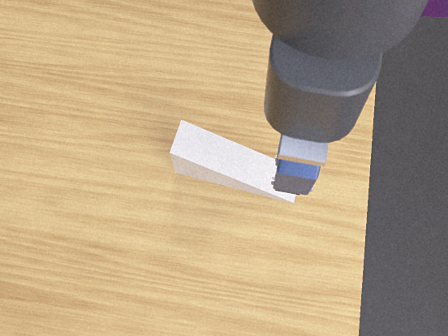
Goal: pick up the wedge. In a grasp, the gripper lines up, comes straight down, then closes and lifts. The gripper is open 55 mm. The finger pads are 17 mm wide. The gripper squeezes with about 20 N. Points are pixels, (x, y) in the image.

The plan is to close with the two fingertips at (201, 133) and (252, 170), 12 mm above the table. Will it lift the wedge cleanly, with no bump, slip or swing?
No
